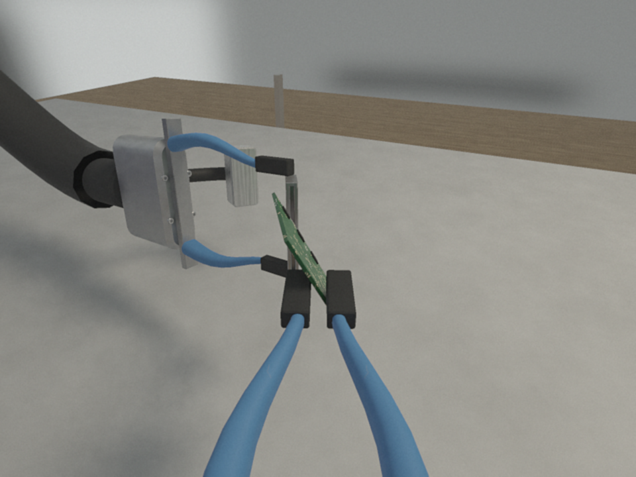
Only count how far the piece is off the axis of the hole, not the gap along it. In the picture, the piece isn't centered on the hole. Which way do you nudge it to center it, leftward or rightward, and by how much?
Leftward, 3.6 mm
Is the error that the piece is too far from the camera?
No
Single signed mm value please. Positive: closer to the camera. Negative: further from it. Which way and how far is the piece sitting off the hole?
6.1
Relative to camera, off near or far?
Near
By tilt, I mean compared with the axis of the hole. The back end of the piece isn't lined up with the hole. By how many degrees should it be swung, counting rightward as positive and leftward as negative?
-5°
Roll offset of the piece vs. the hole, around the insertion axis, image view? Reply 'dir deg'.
ccw 29
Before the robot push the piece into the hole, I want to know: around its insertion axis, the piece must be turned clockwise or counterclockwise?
Clockwise
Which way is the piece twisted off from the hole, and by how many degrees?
Counterclockwise, 29°
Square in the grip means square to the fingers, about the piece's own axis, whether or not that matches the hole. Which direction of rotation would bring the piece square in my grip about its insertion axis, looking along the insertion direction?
Clockwise
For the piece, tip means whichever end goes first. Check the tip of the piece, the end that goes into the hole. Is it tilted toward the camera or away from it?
Toward the camera
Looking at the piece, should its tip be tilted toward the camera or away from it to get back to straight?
away
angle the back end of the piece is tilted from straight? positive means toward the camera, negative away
-2°
